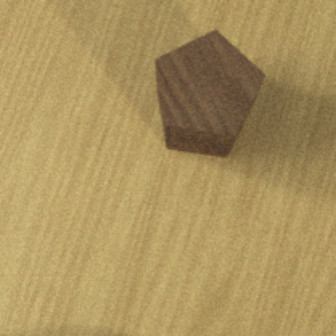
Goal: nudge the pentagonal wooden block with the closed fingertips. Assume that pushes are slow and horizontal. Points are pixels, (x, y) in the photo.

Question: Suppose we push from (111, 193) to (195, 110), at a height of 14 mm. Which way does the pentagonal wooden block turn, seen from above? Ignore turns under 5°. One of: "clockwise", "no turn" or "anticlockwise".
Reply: no turn
